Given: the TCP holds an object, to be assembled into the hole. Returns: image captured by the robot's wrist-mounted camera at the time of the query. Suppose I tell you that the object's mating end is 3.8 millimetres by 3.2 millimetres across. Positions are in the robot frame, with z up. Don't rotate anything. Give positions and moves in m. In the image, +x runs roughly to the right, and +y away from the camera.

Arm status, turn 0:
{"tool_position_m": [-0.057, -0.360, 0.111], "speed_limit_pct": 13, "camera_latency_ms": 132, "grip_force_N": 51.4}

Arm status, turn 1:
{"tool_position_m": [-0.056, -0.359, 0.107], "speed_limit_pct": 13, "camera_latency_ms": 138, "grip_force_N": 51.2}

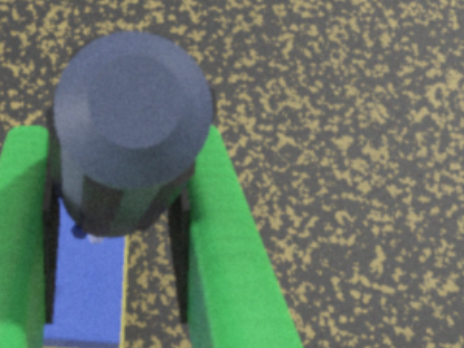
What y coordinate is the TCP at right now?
-0.359 m
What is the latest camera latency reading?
138 ms
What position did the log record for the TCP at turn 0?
[-0.057, -0.360, 0.111]
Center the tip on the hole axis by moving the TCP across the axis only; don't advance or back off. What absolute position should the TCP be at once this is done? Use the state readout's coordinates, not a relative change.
[-0.060, -0.353, 0.107]
